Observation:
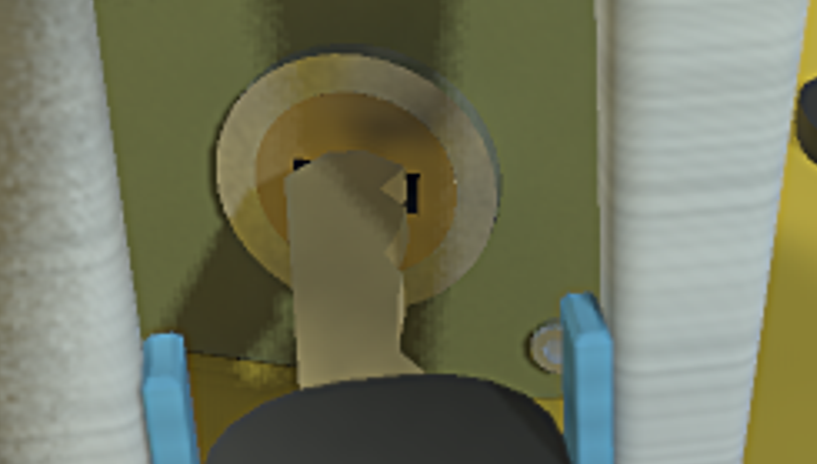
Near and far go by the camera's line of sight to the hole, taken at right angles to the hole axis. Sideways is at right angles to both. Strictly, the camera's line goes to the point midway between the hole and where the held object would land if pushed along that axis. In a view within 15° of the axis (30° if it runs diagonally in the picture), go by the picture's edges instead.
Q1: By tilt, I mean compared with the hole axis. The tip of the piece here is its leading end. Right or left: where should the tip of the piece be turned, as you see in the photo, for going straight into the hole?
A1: right
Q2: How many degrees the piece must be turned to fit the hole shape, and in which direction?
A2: 5° clockwise
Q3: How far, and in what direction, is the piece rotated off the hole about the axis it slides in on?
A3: 5 degrees counterclockwise
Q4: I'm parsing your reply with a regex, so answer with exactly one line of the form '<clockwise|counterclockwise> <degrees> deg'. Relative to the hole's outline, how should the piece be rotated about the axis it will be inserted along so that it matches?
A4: clockwise 5 deg
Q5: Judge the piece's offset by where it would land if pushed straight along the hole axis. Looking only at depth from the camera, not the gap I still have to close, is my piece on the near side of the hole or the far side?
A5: It's on the near side.
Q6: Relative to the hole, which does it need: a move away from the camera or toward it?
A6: away
